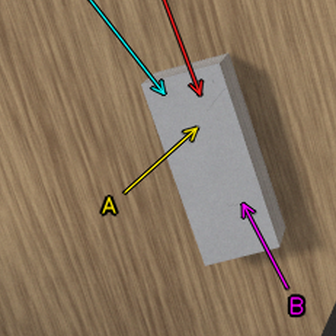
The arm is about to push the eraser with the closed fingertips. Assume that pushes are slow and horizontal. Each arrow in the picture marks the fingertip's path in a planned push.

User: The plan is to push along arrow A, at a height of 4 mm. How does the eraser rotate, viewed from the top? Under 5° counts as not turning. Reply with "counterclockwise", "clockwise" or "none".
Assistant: clockwise
